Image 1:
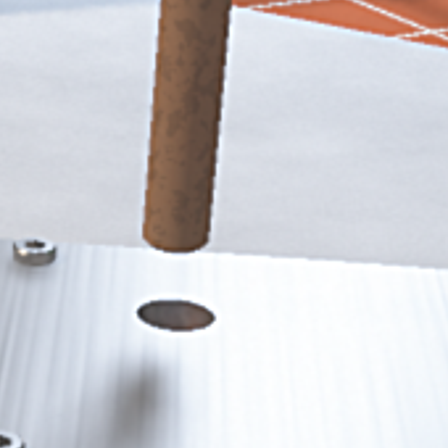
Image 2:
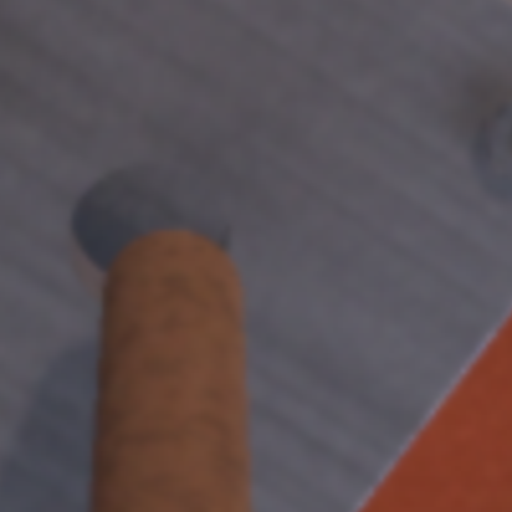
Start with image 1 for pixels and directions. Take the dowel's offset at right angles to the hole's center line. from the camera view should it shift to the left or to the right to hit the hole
to the right
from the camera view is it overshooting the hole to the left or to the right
to the left
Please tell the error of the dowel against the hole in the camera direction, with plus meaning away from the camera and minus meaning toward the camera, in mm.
+1 mm
